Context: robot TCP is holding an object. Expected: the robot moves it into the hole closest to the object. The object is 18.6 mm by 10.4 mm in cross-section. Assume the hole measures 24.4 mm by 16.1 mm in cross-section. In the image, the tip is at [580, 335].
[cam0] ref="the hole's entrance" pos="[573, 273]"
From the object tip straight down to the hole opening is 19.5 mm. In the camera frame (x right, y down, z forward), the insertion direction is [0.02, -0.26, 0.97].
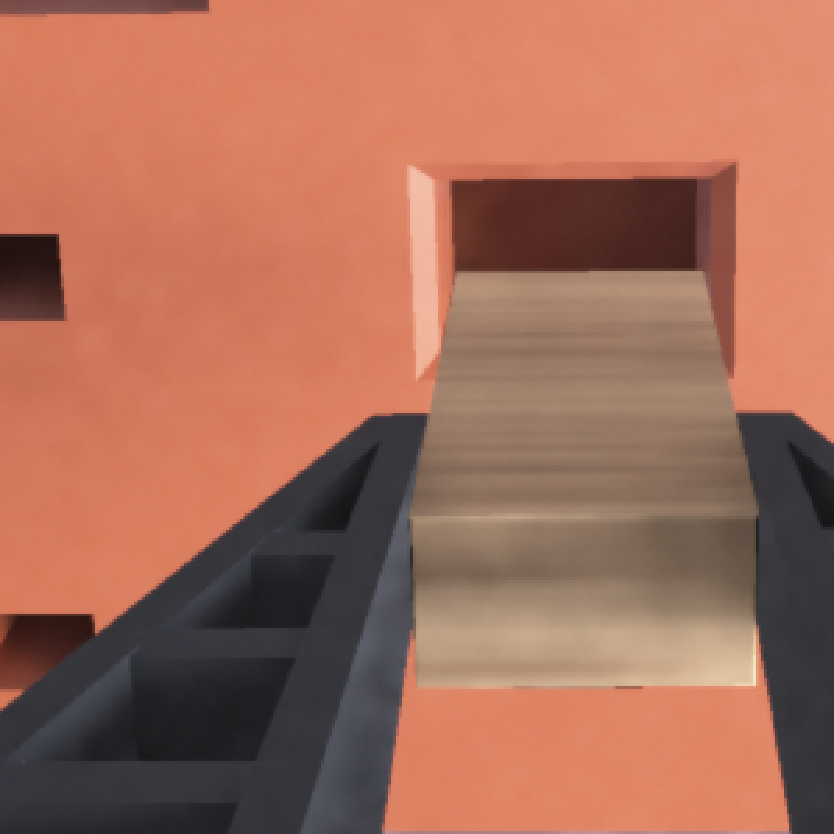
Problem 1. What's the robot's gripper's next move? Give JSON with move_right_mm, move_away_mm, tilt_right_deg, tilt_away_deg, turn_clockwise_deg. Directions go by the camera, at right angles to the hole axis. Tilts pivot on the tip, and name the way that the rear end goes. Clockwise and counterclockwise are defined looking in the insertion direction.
{"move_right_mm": -0.5, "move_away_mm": 1.7, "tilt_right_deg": 0, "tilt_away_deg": 0, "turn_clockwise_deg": 0}
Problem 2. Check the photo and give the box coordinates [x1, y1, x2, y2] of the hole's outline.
[431, 183, 713, 359]
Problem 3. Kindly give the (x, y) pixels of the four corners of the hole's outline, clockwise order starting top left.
[431, 185], [713, 183], [711, 357], [437, 359]
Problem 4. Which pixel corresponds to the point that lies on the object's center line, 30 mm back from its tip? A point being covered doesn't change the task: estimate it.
[582, 517]
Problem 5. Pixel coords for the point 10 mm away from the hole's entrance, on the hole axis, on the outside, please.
[573, 312]
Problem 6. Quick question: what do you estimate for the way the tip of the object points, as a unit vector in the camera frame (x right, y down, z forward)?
[0.01, -0.26, 0.97]
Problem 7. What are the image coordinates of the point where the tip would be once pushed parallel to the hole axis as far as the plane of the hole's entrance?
[579, 254]
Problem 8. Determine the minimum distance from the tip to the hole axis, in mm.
1.8 mm
